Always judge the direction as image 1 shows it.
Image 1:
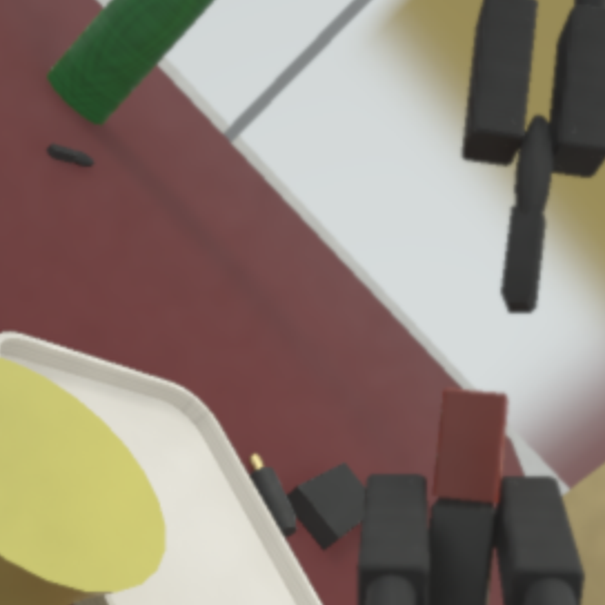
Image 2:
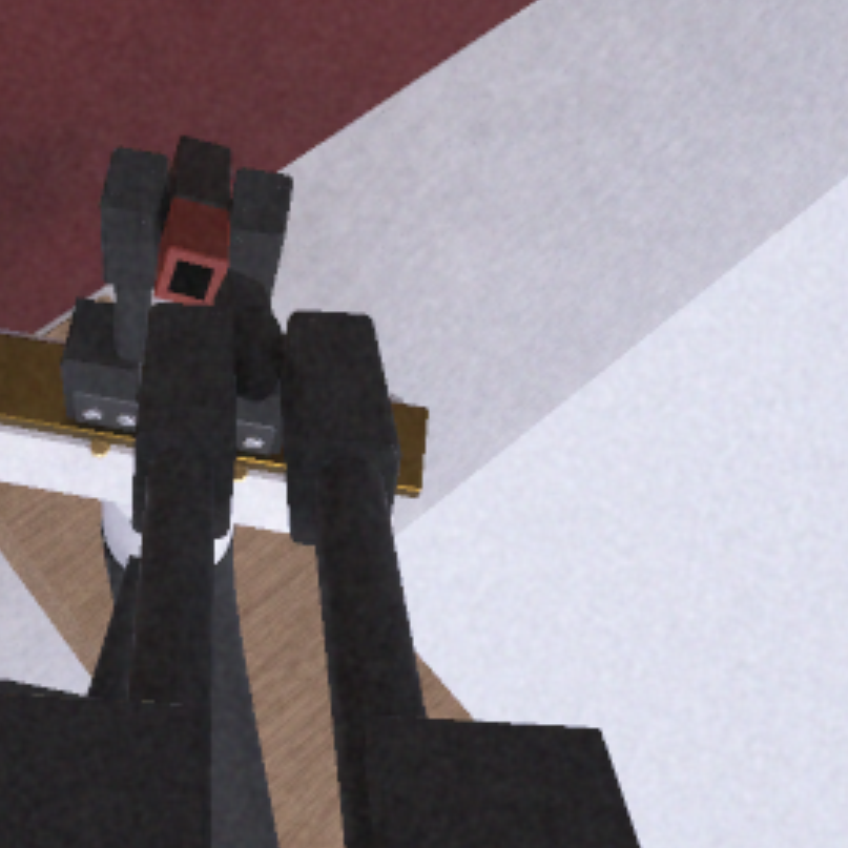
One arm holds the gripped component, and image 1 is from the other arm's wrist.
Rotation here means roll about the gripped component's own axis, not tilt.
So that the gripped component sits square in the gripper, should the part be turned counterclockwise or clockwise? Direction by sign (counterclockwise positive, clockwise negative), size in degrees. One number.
-23
